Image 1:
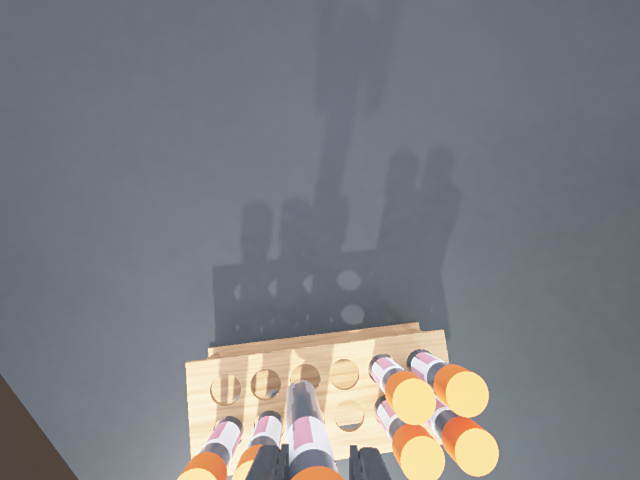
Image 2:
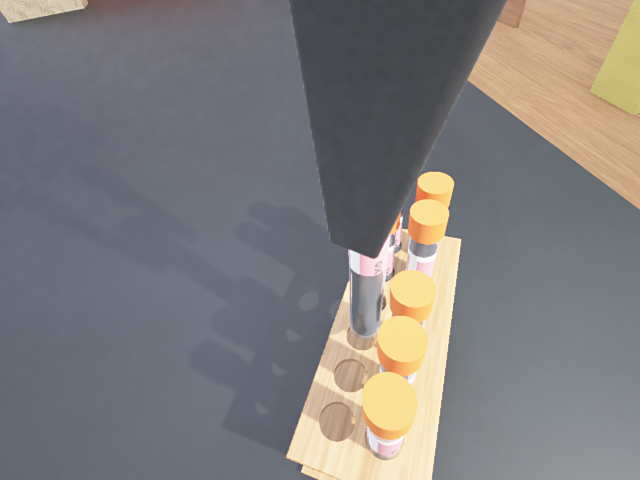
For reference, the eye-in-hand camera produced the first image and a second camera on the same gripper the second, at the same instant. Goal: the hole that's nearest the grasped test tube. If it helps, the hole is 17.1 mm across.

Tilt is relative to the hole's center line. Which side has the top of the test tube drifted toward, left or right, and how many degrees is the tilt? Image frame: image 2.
Right, 2°
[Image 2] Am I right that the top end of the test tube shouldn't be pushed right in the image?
Yes
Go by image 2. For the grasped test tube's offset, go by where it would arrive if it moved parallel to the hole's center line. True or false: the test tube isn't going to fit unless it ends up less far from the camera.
False
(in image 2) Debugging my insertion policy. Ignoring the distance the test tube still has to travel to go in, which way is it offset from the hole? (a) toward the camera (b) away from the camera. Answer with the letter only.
a
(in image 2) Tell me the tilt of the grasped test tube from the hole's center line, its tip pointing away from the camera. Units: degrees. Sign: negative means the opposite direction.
-3
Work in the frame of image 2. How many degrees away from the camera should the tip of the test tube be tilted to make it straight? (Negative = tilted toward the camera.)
3°
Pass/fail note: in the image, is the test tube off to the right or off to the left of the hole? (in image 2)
Off to the right
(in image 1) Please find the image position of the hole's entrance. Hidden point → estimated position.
(305, 379)
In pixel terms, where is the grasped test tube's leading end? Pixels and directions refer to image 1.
(300, 394)
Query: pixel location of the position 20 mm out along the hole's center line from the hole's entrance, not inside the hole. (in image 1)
(305, 389)
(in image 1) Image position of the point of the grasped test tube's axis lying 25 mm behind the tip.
(303, 412)
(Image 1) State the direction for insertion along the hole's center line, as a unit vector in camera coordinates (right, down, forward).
[-0.04, 0.14, 0.99]
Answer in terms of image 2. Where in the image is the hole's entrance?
(361, 335)
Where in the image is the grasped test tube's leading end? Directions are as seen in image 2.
(364, 326)
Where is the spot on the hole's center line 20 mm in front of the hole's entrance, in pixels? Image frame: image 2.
(361, 317)
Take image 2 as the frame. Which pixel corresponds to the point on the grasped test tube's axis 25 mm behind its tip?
(366, 297)
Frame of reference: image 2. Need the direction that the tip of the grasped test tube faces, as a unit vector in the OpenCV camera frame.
[0.07, 0.69, 0.72]
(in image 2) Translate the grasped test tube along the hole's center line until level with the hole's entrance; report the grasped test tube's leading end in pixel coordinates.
(365, 341)
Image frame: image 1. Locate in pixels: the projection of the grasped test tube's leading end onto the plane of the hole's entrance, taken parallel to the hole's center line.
(301, 384)
